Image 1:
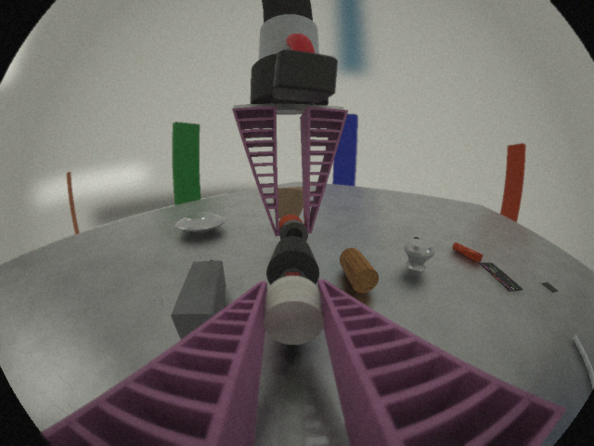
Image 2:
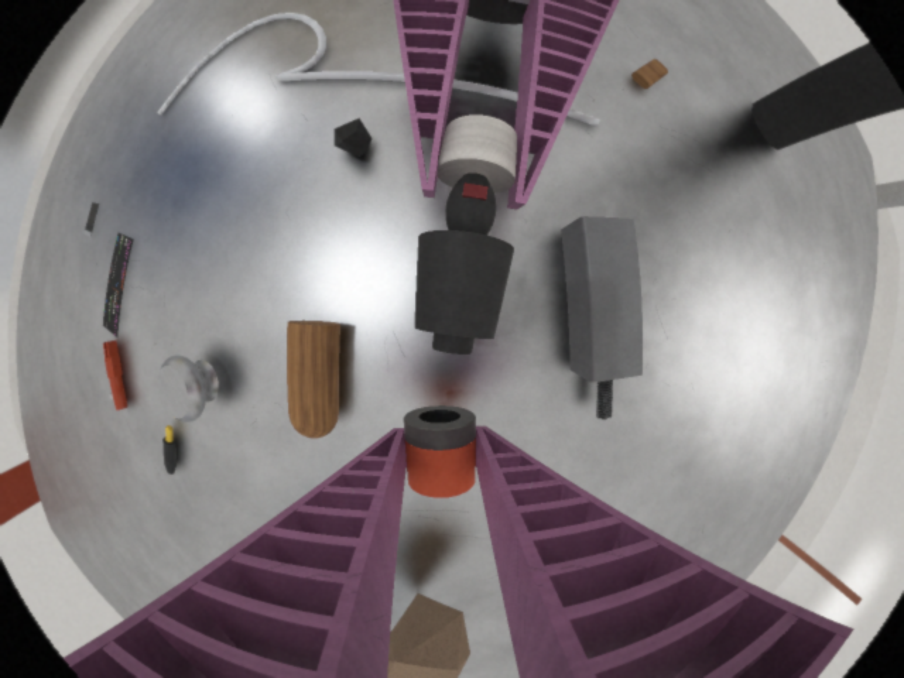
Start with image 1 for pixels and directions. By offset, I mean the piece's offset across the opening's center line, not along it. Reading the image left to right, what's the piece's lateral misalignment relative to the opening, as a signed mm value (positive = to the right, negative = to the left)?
-5 mm

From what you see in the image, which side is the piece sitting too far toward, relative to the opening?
The left

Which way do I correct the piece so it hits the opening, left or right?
right

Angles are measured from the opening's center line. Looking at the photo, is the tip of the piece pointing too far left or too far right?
It's pointing too far right.
